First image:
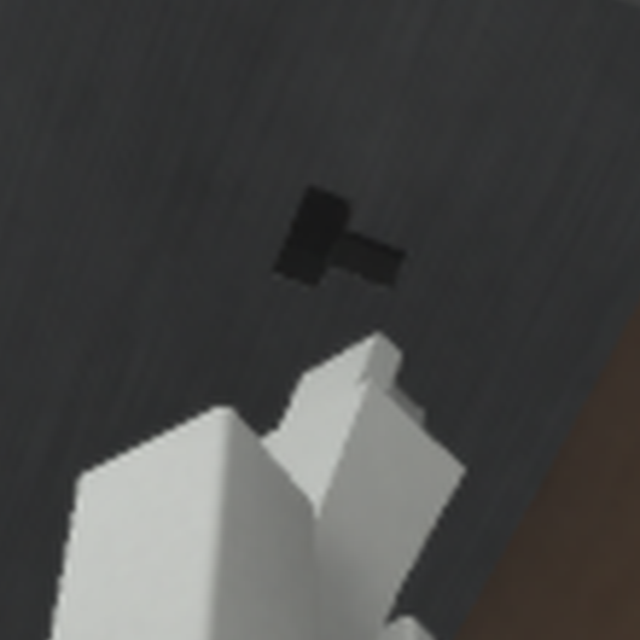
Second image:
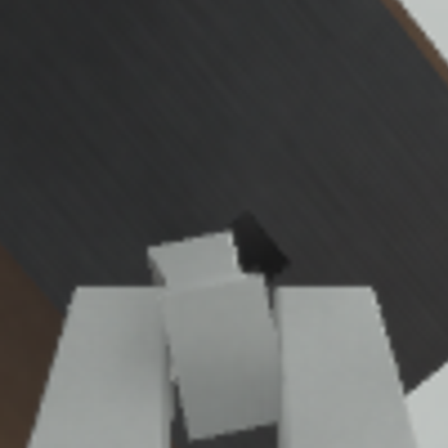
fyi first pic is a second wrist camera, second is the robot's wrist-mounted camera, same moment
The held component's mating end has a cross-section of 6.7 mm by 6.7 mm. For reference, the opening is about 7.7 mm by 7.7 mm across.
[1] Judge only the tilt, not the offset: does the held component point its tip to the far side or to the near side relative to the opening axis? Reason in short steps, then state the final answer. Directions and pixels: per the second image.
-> Tip at [196, 287]
30 mm back along its center line: [217, 338]
If it were straight, that would be at [224, 377]
The difference has a component of 38.6 px to the near side
At about 11.07 px/mm, that's 38.6 / 11.07 = 3.5 mm
Its tail end leans asin(3.5 / 30) = 7° that way, so its tip points to the far side
So: far side
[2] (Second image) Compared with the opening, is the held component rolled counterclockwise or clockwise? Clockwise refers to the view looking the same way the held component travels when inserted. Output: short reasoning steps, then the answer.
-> Across its tip, its midline runs from [164, 294] to [228, 281]
Matched to the opening, that would run from [171, 308] to [222, 267]
So it's rolled about 27° clockwise
So: clockwise
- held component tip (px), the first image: [377, 386]
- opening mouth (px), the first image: [345, 251]
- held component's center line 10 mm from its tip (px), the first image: [334, 492]
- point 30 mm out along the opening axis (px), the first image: [247, 547]
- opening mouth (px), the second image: [241, 259]
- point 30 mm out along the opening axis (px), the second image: [276, 338]
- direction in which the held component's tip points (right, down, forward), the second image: [-0.08, 0.03, 1.00]
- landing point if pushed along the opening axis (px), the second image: [190, 267]
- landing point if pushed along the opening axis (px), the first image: [398, 309]
